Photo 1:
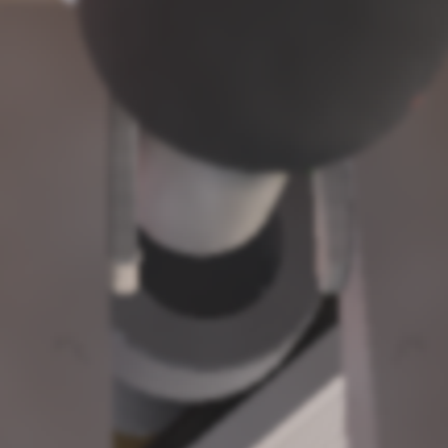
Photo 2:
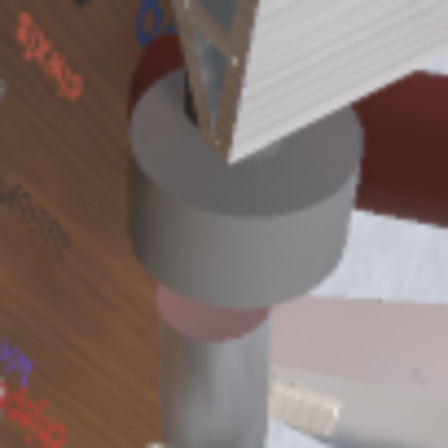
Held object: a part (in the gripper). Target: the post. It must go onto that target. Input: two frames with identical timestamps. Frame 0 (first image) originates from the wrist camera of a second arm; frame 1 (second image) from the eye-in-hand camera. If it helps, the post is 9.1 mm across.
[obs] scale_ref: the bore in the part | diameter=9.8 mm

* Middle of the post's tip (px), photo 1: [198, 175]
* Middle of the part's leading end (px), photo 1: [204, 238]
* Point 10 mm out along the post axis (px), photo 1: [185, 214]
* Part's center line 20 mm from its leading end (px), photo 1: [165, 315]
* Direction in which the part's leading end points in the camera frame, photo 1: [0.09, -0.43, -0.90]
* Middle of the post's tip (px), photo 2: [215, 297]
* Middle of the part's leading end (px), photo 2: [236, 231]
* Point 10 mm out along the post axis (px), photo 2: [216, 197]
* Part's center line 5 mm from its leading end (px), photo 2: [242, 175]
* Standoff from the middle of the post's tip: 8 mm
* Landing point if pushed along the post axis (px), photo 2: [235, 311]
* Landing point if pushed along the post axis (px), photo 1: [216, 208]

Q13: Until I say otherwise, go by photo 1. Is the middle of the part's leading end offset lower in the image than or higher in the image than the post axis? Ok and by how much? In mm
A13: 2 mm lower

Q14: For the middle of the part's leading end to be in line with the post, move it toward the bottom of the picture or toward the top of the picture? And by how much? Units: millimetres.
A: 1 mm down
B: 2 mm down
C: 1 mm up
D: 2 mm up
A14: D

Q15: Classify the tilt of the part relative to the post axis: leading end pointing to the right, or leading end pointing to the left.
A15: Right

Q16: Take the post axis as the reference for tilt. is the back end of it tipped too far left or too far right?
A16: left

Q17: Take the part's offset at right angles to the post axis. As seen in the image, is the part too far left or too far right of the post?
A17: Too far right

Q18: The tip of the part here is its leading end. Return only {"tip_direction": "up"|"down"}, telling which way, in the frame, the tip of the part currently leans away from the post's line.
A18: {"tip_direction": "up"}

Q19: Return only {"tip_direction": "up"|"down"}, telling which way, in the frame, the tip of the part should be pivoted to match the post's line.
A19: {"tip_direction": "down"}

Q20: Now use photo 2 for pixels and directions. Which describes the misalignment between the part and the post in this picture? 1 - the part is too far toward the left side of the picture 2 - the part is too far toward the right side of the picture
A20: 2
